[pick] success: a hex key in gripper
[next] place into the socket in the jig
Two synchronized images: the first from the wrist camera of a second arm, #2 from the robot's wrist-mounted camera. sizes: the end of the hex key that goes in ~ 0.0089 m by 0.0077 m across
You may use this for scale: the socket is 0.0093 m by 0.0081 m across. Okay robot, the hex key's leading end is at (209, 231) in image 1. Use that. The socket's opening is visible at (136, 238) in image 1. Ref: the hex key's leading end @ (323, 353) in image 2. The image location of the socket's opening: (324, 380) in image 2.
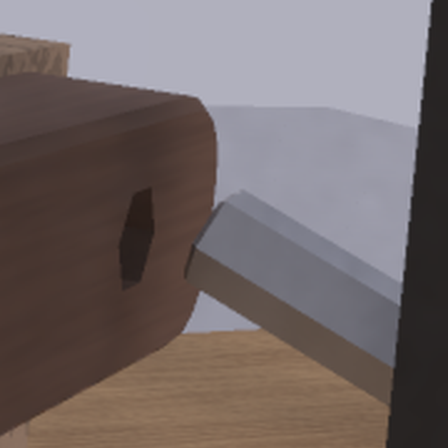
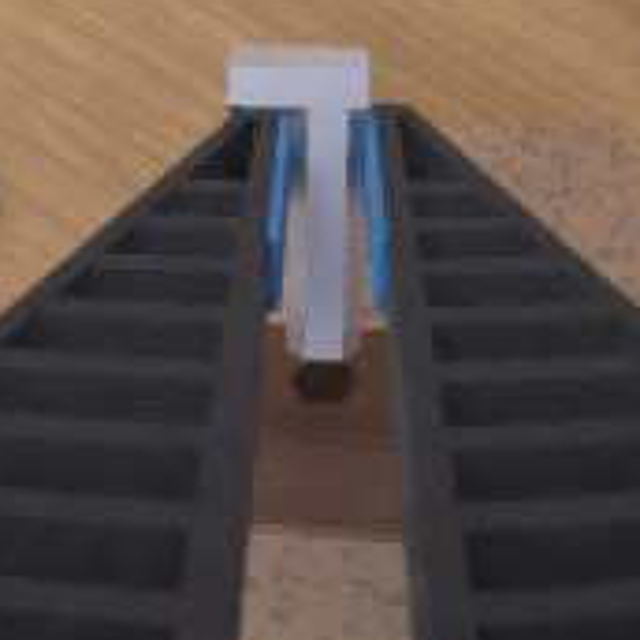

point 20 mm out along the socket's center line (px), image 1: (378, 281)
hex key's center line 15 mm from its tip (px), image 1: (371, 330)
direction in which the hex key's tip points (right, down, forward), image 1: [-0.80, -0.48, 0.36]
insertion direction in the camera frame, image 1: [-0.90, -0.13, 0.43]
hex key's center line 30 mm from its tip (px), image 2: (328, 107)
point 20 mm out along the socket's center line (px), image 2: (320, 251)
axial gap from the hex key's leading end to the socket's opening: 6 mm
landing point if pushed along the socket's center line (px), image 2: (325, 389)
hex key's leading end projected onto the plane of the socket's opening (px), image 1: (138, 219)
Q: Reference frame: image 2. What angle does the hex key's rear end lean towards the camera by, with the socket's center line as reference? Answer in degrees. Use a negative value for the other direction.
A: -21
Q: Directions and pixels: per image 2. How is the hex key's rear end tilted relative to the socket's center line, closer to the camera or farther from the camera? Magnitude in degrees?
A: farther, 21 degrees
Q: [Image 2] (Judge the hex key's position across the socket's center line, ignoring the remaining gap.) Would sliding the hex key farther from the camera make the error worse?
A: No
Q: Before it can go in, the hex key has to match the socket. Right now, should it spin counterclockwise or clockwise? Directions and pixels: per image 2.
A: clockwise
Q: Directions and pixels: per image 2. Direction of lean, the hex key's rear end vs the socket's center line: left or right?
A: right
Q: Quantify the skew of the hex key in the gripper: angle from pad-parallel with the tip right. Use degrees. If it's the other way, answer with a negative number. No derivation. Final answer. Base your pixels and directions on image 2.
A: -1
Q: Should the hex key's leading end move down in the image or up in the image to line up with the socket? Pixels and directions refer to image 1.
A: down
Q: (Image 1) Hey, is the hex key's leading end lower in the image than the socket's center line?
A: no
